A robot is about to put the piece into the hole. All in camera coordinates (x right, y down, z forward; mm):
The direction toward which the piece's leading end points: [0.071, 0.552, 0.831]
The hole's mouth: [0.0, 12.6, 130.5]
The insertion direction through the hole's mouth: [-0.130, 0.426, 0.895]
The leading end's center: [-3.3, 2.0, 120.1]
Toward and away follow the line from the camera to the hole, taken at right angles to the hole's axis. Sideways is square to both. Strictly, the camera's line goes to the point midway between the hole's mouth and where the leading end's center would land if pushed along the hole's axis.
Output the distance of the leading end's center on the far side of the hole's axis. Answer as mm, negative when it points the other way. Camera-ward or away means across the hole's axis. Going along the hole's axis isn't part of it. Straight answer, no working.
3
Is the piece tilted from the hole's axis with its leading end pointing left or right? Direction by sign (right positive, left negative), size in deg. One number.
13
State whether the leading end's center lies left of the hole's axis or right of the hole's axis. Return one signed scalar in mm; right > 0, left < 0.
-6
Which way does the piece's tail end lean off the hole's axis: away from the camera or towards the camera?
away
